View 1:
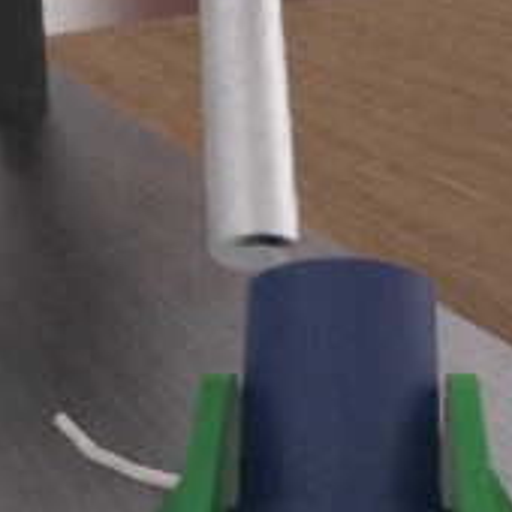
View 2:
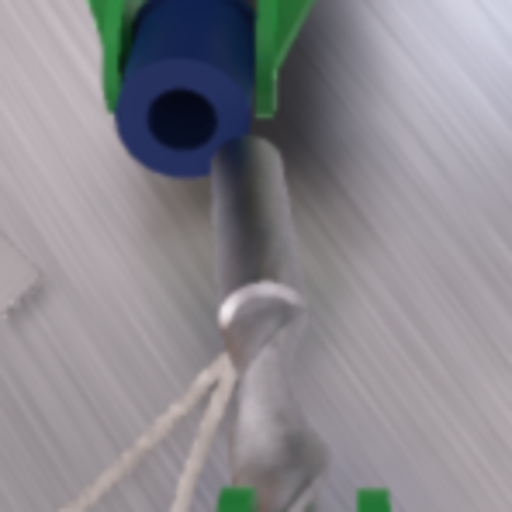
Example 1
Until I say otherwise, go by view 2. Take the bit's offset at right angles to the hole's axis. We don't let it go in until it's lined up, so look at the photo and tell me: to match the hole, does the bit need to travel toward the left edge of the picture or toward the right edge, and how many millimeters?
Toward the left edge, 10.1 mm
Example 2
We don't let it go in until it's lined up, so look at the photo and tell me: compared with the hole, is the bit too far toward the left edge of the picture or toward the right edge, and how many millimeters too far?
Toward the right edge, 10.1 mm
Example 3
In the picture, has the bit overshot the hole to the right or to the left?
It has overshot to the right.
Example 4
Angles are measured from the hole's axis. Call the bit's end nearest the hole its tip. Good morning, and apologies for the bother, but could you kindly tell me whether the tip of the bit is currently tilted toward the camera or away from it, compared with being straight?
Away
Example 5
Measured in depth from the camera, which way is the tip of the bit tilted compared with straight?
Away from the camera
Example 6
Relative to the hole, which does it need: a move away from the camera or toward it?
toward
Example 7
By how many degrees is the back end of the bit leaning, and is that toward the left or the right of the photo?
5°, toward the right.
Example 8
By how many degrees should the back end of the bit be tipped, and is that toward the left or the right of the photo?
5°, toward the left.
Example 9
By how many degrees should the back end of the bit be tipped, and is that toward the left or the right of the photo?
5°, toward the left.
